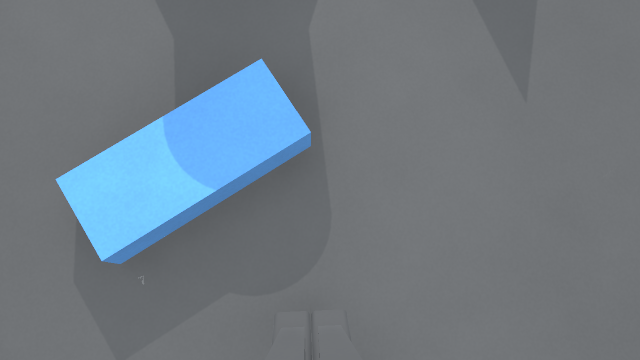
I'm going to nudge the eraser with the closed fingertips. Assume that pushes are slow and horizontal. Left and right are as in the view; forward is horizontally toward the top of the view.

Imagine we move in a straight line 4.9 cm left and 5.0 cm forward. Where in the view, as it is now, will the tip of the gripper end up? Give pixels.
(119, 119)

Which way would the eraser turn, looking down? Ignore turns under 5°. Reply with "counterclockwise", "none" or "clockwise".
clockwise

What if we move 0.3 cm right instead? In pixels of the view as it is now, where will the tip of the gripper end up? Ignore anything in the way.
(325, 324)
